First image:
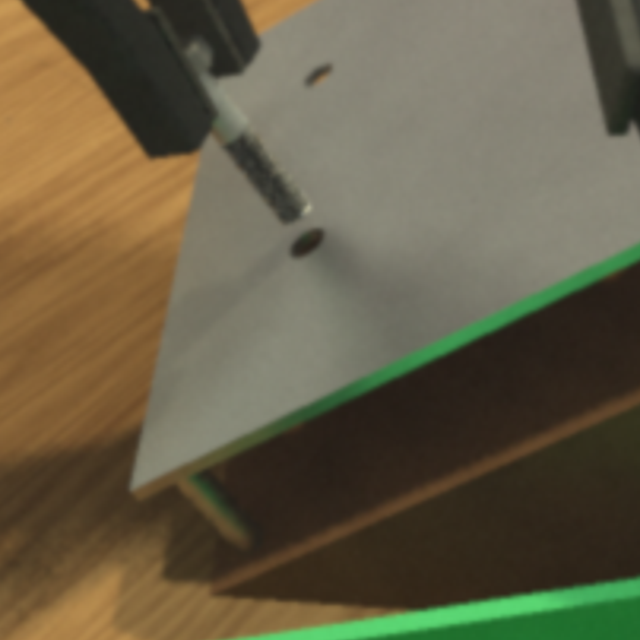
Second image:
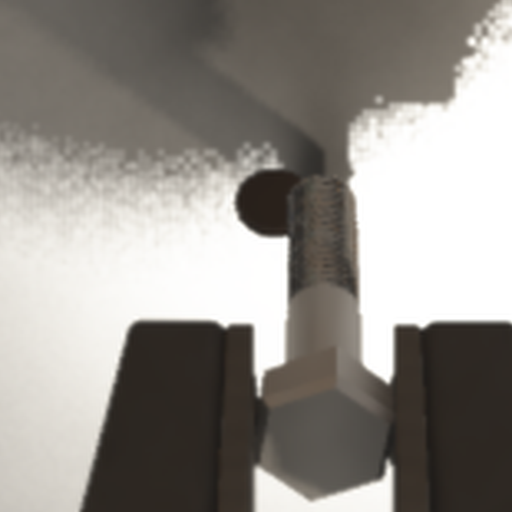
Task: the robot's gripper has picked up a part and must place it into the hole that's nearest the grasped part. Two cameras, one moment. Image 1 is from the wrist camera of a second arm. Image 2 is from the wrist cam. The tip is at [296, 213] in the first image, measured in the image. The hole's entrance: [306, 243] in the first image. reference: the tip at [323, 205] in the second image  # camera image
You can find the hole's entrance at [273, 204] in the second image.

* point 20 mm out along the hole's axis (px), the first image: [234, 152]
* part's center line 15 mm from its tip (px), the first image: [243, 145]
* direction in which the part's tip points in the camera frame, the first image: [0.57, 0.76, 0.30]
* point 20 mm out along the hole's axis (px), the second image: [268, 328]
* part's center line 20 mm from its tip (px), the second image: [323, 333]
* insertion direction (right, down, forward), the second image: [0.00, -0.57, 0.82]
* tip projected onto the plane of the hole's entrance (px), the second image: [323, 187]
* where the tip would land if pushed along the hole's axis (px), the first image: [307, 227]

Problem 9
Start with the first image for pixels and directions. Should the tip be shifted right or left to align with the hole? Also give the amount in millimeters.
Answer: 1.7 mm left

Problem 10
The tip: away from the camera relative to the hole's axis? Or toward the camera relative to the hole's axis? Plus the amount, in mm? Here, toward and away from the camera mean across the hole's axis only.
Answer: 4.1 mm away

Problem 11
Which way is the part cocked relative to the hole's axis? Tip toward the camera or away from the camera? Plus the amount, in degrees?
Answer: 0°

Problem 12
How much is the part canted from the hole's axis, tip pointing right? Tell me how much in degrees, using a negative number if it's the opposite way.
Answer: 0
